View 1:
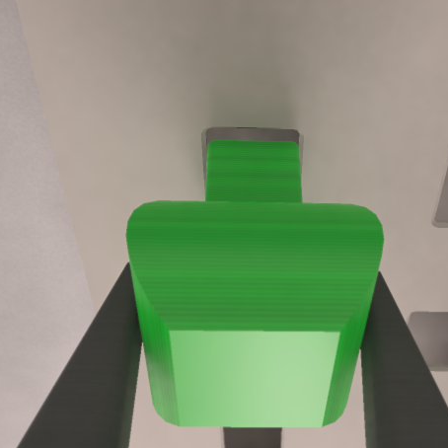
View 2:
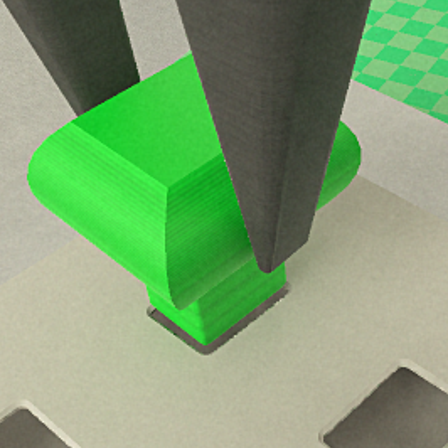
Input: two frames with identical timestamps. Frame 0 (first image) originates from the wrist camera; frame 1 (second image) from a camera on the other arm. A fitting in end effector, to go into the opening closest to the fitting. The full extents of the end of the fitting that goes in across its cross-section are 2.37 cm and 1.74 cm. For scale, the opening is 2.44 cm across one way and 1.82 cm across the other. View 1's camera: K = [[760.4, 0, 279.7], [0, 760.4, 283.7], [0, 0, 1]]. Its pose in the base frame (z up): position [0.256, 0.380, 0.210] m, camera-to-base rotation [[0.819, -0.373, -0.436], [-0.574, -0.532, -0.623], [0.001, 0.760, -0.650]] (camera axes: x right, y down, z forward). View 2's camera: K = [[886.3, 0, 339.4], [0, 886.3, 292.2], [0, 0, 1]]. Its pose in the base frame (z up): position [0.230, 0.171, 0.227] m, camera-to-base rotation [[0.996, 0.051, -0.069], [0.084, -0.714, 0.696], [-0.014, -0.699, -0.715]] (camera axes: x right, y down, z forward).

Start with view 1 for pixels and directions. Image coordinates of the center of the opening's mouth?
(252, 179)
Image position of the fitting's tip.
(252, 183)
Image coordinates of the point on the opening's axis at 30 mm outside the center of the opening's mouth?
(248, 291)
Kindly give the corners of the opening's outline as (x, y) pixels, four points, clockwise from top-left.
(205, 129), (300, 132), (294, 222), (210, 220)
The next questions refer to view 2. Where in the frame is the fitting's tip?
(219, 294)
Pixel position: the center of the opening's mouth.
(220, 299)
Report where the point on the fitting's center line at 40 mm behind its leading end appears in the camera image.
(192, 143)
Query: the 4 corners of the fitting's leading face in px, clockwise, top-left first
(152, 305), (232, 247), (285, 284), (205, 346)
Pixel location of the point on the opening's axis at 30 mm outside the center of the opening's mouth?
(202, 188)
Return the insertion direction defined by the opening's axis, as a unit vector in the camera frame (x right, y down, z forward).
[0.01, 0.70, 0.72]
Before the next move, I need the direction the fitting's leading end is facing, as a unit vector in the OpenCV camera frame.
[0.02, 0.67, 0.74]
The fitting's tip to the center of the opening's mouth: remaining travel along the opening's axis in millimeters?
1.4 mm
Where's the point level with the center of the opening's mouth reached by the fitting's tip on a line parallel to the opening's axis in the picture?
(220, 299)
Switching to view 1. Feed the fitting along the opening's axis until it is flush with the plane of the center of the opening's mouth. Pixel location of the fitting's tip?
(252, 178)
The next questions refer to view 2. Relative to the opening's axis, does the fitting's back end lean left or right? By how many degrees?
left, 1°
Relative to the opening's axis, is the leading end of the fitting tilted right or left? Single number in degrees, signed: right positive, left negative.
1
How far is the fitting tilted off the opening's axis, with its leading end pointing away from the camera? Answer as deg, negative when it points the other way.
2
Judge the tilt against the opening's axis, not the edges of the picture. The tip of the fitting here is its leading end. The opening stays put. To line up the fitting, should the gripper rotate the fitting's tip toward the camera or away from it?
Rotate the tip 2° toward the camera.
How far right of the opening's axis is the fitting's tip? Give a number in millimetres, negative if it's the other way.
0.0
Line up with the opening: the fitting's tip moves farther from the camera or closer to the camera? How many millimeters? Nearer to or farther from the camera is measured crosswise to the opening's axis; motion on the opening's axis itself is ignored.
0.0 mm
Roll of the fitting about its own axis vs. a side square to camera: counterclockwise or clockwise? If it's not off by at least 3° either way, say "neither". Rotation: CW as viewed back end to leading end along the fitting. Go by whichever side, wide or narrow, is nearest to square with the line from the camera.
counterclockwise
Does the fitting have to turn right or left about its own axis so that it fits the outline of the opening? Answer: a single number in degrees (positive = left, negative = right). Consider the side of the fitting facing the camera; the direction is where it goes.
-1
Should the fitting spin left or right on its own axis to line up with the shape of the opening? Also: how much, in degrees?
right, 1°
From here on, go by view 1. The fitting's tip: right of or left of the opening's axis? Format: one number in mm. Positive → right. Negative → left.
0.0
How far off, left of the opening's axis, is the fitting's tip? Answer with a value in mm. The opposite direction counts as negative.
0.0
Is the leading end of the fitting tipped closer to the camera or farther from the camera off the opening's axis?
closer
